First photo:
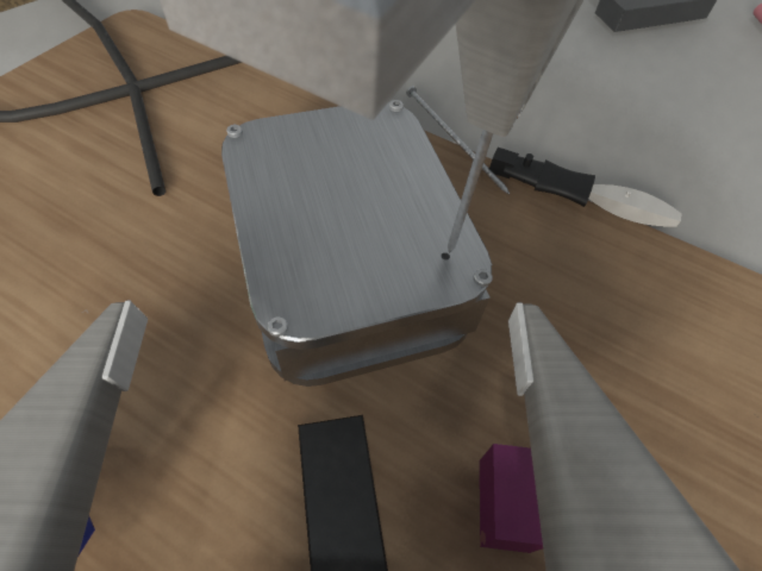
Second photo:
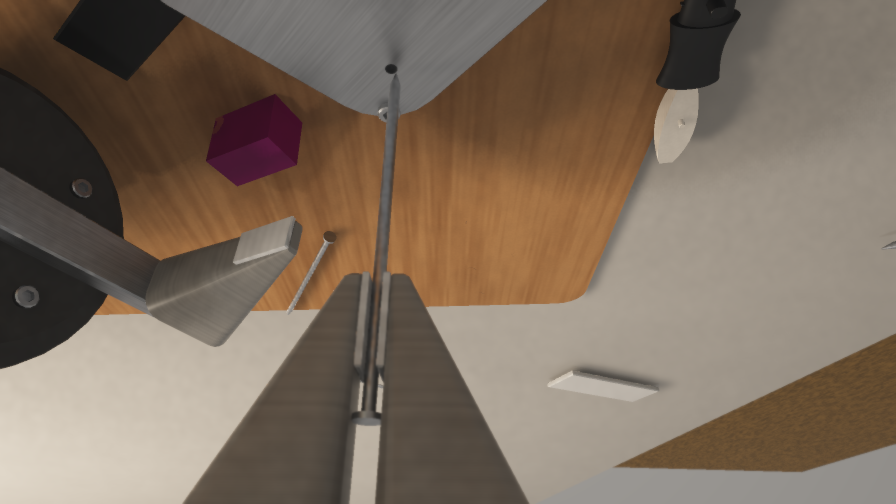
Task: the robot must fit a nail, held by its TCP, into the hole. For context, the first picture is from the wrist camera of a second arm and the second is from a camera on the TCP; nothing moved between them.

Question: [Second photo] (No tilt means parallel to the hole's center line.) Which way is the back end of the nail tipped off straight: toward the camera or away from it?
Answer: The back end is tipped away from the camera.

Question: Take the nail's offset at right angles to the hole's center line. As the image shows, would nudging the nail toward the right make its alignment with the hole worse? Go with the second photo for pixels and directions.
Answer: Yes

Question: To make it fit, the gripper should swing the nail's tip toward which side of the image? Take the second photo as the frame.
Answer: Left

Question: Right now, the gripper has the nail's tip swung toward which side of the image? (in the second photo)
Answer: Right

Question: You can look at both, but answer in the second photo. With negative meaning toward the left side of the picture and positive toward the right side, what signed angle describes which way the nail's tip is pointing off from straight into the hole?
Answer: +3°
